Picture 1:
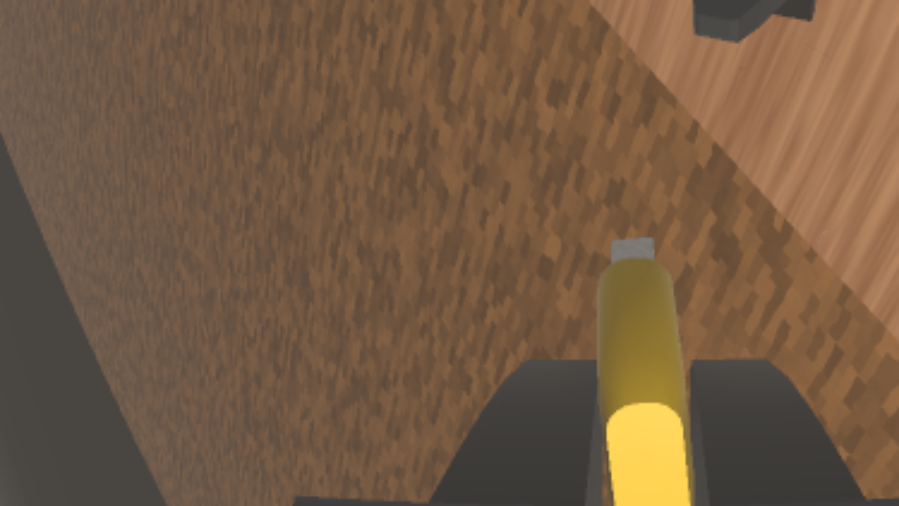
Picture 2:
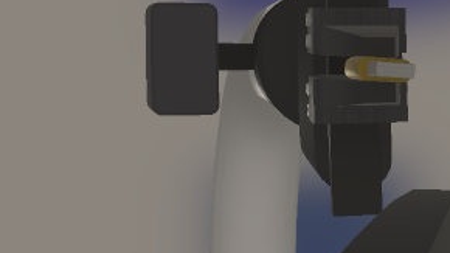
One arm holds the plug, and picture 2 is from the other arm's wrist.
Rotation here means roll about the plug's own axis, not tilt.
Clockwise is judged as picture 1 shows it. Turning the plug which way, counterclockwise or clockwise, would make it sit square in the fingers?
clockwise
